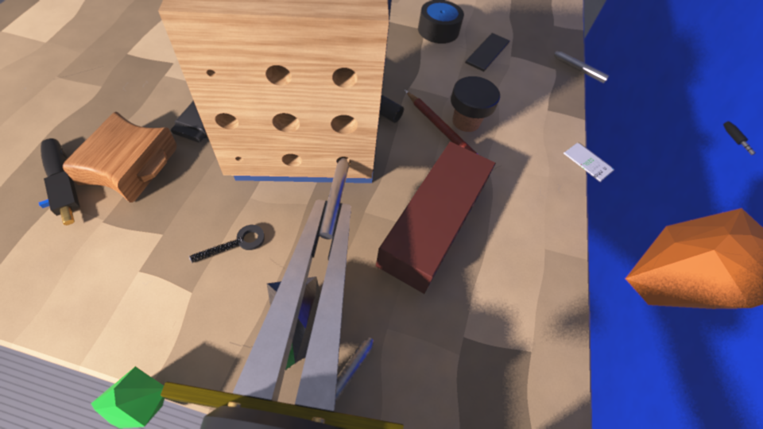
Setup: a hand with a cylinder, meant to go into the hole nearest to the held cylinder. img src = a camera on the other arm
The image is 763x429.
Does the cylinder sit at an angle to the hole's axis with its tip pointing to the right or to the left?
right
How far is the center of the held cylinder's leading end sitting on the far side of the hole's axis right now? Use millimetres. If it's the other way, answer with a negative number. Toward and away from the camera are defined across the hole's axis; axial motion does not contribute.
-2
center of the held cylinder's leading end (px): (344, 160)
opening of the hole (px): (343, 161)
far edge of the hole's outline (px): (343, 165)
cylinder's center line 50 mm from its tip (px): (327, 229)
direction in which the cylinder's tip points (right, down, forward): [0.15, -0.83, 0.53]
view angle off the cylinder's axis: 52°
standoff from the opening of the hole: 1 mm
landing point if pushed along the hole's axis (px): (344, 159)
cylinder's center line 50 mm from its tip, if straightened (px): (342, 230)
